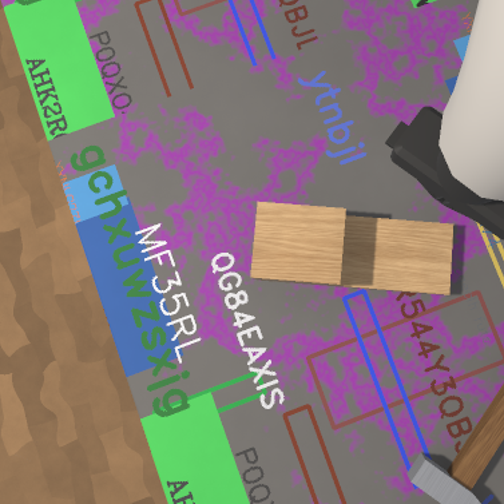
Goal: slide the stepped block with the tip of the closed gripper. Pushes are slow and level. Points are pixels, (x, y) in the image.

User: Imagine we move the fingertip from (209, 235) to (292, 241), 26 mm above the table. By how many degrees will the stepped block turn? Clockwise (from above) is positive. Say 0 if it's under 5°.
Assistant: 0
